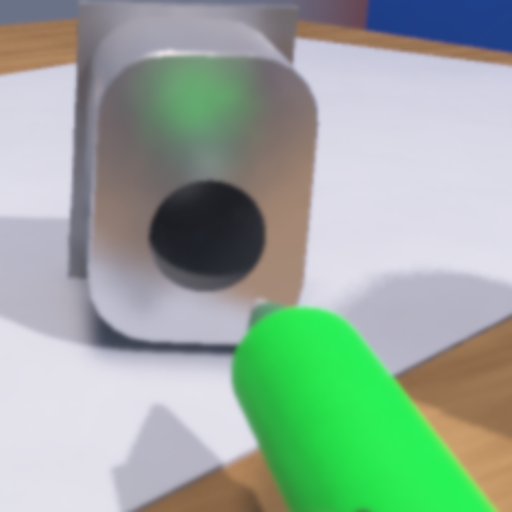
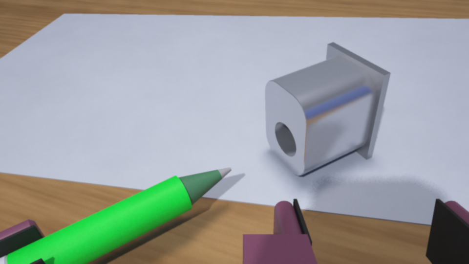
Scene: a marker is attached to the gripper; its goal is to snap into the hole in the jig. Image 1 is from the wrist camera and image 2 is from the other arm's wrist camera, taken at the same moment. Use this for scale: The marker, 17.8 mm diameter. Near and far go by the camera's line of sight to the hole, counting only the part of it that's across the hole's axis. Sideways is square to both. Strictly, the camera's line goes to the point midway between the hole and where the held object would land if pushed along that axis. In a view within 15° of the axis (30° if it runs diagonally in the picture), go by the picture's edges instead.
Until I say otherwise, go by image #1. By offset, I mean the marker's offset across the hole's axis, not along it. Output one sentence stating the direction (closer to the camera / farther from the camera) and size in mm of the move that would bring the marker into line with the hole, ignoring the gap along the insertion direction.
Move it 1.6 mm closer to the camera.

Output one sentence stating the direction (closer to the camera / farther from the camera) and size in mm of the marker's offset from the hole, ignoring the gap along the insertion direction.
The marker is 1.6 mm farther from the camera.

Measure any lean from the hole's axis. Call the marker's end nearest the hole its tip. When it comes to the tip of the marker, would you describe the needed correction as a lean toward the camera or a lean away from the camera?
Away

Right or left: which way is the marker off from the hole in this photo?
It's off to the right.

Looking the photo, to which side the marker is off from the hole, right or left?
Right

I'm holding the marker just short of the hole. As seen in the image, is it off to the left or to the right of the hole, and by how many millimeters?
To the right, 3.4 mm

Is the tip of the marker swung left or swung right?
It's swung left.

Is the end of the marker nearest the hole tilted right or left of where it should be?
left

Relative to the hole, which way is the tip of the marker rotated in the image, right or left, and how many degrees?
Left, 3 degrees
